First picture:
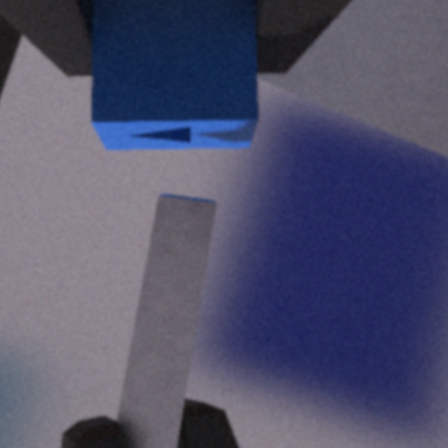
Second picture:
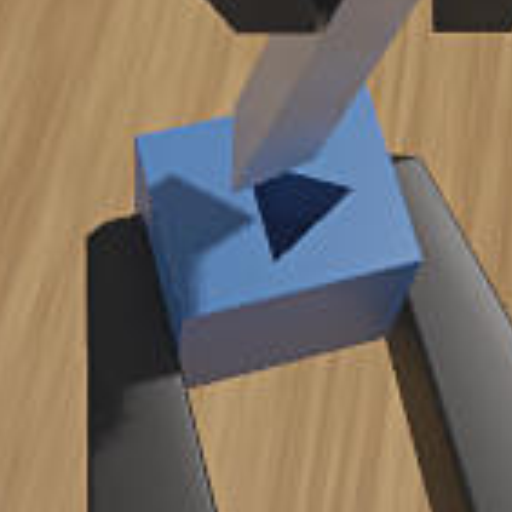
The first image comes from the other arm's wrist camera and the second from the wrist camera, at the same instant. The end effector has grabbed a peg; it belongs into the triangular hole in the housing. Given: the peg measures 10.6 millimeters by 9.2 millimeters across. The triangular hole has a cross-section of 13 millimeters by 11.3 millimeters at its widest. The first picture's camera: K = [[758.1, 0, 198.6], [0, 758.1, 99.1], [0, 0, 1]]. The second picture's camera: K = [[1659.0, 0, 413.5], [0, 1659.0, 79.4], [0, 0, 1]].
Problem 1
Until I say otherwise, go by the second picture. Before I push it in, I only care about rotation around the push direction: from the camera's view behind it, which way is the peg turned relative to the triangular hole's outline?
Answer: Clockwise
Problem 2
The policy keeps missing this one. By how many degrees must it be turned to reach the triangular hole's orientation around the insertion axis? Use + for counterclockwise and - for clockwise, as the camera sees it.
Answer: 17°
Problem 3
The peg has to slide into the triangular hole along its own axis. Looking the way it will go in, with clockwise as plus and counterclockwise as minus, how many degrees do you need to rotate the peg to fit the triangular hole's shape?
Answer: -17°
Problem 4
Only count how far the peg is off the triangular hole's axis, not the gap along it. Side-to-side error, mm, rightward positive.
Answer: -4.5 mm
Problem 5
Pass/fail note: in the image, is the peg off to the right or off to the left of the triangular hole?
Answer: Off to the left
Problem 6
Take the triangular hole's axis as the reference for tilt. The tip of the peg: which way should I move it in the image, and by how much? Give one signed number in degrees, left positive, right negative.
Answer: -10°
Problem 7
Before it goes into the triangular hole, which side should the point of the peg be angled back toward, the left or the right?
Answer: It should be angled back toward the right.
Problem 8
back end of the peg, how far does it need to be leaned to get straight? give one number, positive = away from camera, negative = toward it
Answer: -5°
